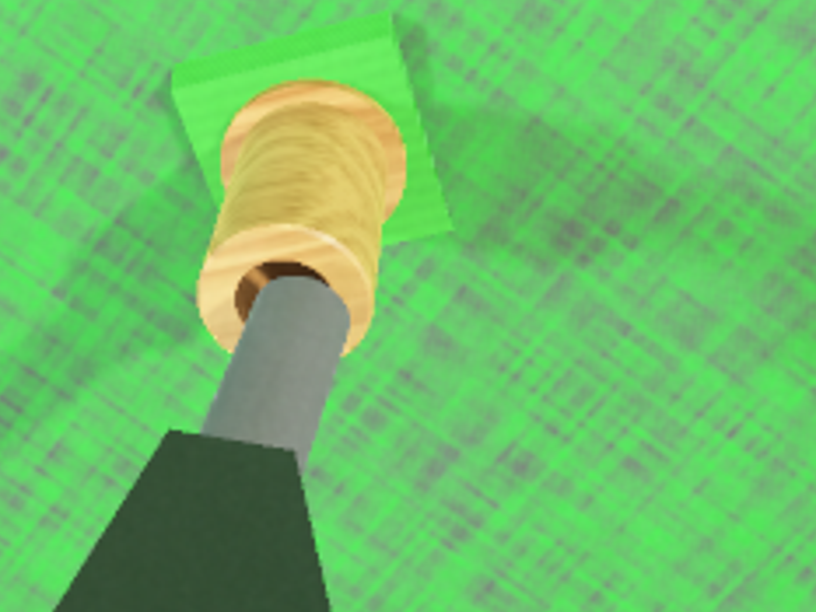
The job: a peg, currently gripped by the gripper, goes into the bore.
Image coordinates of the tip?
(302, 315)
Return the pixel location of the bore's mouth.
(284, 302)
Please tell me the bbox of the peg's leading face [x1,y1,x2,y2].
[254, 275, 350, 353]
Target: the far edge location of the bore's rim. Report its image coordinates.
(276, 343)
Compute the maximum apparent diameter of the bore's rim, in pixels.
101 px
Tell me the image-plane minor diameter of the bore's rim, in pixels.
83 px
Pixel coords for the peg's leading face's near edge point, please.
(309, 277)
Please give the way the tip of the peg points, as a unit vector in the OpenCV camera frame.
[0.17, -0.43, 0.89]
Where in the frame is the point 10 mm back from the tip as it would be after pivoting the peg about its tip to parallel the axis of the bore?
(288, 387)
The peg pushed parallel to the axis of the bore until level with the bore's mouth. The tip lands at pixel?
(305, 299)
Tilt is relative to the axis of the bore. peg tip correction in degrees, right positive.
-7
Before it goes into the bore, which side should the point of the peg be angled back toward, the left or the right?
It should be angled back toward the left.
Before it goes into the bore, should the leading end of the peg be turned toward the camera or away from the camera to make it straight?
away
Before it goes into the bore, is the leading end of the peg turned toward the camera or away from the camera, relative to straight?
toward
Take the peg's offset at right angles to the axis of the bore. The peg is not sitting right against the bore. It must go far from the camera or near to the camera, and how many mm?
Far from the camera, by 0.8 mm.
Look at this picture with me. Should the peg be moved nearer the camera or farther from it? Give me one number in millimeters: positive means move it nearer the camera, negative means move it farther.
-0.8 mm
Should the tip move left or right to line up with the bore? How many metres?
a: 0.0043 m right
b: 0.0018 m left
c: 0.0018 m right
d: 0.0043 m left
b
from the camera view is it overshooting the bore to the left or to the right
to the right
